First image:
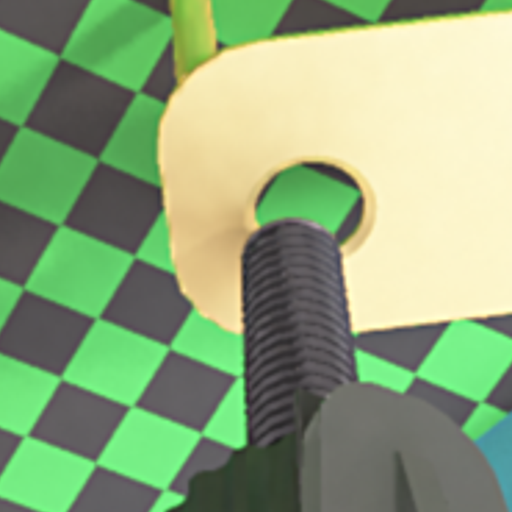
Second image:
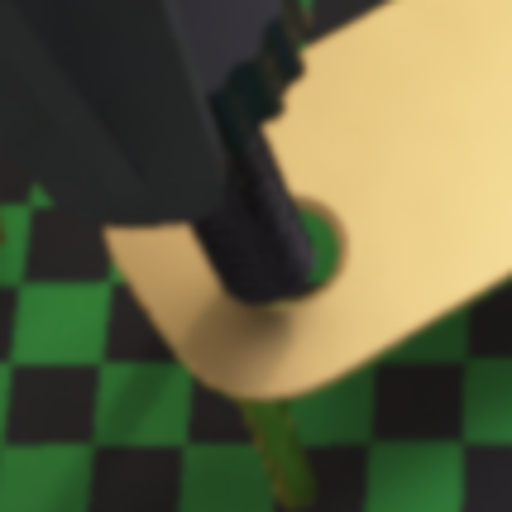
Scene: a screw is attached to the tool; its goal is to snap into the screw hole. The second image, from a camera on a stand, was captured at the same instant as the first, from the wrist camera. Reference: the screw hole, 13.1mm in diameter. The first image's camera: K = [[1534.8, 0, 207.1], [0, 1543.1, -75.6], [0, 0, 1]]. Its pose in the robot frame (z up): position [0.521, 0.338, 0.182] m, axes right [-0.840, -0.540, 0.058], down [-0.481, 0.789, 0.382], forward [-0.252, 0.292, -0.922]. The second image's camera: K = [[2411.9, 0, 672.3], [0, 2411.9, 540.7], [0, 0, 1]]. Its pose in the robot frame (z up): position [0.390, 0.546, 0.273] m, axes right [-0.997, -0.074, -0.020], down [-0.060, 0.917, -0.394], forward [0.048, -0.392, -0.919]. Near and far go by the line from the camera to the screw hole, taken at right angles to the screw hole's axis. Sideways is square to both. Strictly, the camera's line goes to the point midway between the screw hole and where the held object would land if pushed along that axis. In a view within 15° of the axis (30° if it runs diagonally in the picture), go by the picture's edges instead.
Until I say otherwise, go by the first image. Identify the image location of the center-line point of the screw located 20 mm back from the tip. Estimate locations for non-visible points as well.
(300, 375)

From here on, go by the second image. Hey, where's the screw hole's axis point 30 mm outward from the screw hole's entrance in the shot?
(233, 105)

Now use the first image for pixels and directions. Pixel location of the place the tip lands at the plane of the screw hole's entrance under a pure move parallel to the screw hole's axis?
(287, 236)

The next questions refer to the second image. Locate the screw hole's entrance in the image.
(282, 251)

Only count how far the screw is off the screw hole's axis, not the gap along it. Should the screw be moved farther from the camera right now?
Yes

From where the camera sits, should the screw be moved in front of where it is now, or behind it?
behind

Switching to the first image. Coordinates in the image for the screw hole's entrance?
(310, 213)

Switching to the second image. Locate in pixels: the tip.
(265, 262)

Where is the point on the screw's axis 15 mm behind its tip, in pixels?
(234, 197)

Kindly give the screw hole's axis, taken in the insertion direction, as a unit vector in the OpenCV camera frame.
[0.02, 0.39, 0.92]

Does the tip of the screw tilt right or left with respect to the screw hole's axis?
Right

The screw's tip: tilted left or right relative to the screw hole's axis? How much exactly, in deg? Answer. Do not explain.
Right, 3.2 deg

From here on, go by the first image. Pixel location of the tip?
(291, 258)

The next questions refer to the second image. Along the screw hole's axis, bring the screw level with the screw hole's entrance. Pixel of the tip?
(272, 281)

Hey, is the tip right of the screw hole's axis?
No

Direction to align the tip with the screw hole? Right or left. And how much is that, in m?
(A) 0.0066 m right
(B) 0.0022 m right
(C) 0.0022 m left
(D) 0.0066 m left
B

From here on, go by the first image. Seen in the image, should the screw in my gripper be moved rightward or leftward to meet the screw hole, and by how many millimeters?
Rightward, 3.2 mm

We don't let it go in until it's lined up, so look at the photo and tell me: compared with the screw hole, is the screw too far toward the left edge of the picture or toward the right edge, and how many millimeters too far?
Toward the left edge, 3.2 mm
